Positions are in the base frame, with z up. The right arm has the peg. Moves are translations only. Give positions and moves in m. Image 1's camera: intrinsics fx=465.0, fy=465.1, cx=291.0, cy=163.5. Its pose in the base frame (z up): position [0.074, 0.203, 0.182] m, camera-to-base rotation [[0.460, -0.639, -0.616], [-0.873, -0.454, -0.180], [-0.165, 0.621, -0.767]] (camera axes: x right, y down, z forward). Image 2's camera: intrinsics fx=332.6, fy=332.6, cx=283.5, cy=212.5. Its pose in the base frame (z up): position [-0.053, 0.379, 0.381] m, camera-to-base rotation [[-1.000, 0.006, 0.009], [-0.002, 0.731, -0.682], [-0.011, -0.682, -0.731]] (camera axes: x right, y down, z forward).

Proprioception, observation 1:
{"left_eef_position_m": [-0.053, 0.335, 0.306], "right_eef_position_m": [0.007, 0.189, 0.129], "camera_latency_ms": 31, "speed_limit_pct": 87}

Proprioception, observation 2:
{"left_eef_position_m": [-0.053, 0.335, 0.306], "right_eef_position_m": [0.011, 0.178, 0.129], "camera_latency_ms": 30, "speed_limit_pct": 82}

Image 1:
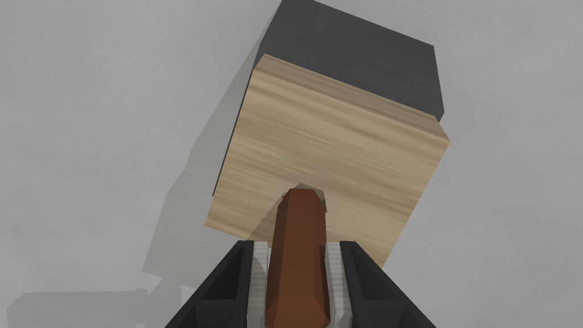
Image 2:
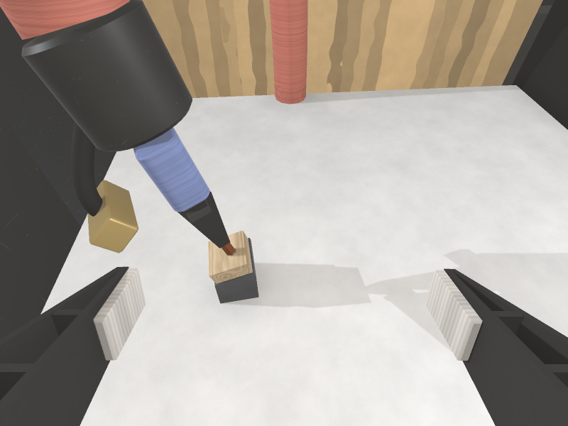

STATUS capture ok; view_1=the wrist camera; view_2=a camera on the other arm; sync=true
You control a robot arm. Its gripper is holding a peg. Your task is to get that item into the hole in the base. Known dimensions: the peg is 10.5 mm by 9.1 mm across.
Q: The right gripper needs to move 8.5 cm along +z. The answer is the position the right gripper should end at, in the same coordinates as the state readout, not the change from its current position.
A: [0.011, 0.178, 0.214]
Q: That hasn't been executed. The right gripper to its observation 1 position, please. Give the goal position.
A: [0.007, 0.189, 0.129]
